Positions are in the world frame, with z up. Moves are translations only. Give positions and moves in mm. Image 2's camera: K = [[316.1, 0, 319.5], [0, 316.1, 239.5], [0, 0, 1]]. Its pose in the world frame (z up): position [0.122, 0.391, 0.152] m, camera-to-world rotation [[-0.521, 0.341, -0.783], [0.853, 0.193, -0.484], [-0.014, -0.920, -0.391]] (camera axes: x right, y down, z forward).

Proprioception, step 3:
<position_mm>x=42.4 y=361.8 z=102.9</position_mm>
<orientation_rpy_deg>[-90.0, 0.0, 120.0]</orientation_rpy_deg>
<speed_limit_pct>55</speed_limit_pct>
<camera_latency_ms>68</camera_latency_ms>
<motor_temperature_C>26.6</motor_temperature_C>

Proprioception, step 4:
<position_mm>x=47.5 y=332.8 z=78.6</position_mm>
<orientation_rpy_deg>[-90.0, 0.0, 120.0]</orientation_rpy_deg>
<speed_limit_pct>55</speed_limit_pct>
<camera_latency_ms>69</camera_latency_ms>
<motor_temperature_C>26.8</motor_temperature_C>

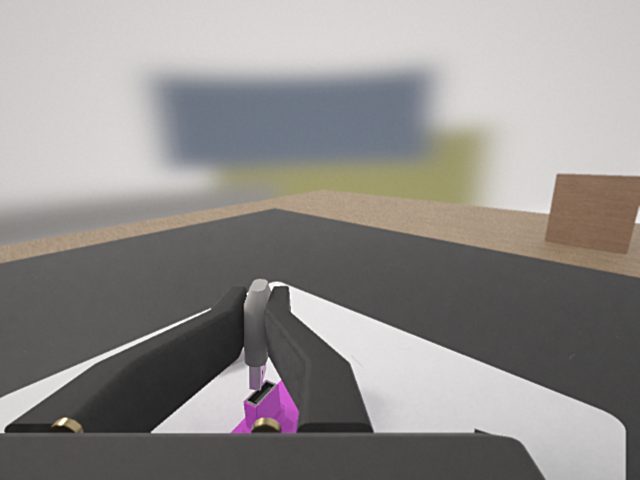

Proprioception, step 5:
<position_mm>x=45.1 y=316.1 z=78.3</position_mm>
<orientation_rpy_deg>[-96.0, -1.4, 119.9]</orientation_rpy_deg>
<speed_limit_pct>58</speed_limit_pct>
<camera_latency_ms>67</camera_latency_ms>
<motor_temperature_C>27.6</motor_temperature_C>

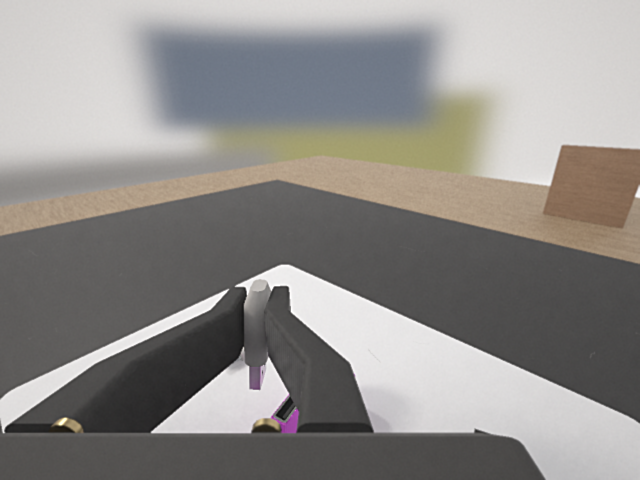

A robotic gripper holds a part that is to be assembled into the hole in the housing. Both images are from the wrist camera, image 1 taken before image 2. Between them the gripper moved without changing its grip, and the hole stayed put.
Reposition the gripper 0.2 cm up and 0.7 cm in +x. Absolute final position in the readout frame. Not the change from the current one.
x=52.1 y=316.1 z=80.3

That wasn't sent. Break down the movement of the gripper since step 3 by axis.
x=2.7 y=-45.7 z=-24.6

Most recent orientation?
[-96.0, -1.4, 119.9]

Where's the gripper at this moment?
x=45.1 y=316.1 z=78.3
